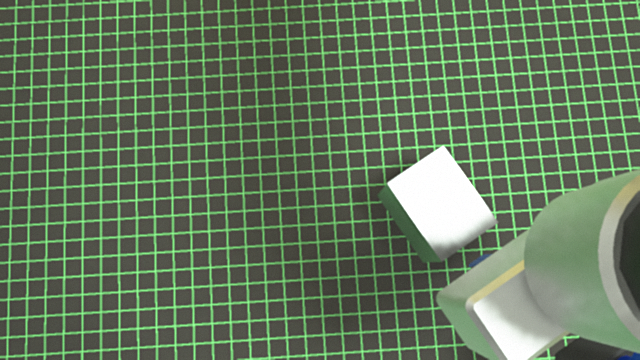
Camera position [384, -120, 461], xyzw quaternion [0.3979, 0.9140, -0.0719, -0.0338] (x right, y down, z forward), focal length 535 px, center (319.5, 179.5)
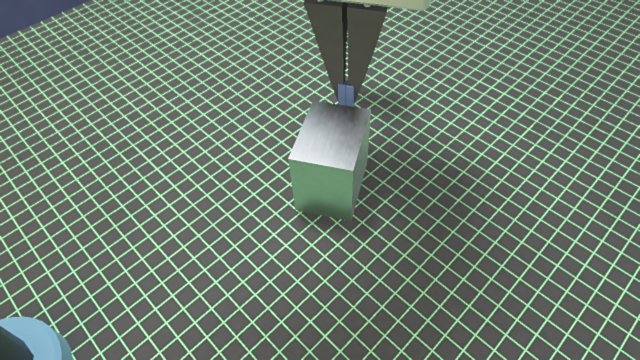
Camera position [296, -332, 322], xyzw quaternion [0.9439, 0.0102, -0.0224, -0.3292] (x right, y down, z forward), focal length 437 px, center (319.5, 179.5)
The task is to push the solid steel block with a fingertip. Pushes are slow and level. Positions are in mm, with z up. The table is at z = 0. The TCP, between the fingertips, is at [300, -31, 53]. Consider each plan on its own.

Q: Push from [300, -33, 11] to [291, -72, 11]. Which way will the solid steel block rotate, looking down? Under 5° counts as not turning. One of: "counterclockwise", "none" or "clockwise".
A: none

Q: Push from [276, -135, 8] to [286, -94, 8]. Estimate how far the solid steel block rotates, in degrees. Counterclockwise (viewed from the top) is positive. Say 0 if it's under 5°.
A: 0

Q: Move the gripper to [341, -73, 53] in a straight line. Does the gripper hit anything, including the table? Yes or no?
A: Yes
